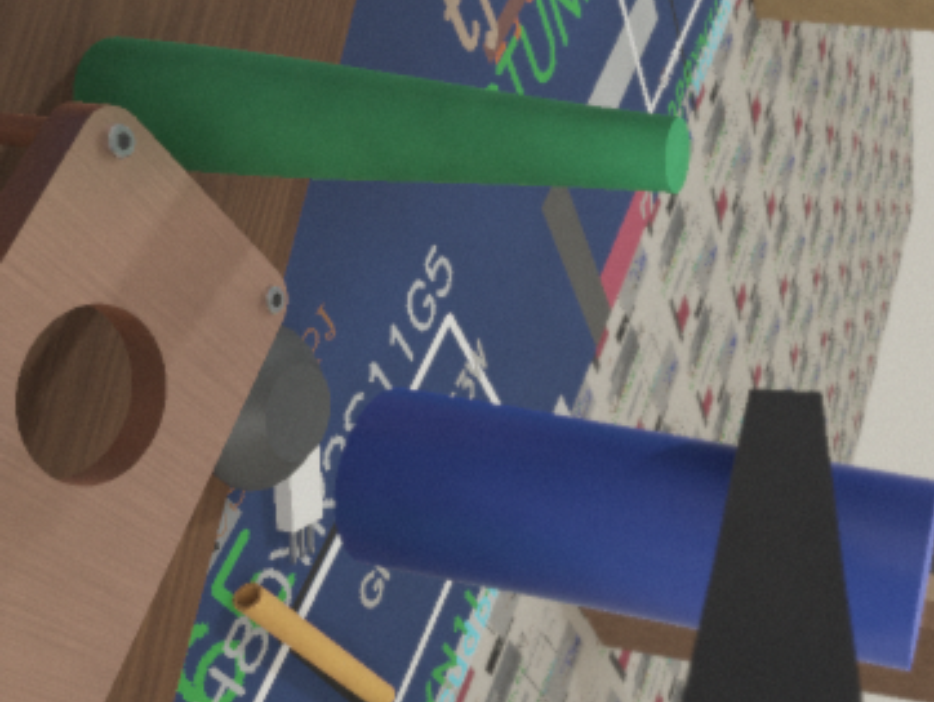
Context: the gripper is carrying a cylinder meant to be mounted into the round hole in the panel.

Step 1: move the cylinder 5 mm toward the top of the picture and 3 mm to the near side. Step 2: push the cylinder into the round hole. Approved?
No. Swing the cylinder's tail end 2.3° to the near side, pivoting on its tip. Then make that move, and slide it straight in.
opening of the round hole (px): (97, 395)
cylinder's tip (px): (386, 475)
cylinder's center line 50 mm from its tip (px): (707, 534)
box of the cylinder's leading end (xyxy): [334, 387, 432, 564]
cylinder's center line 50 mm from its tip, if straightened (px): (705, 525)
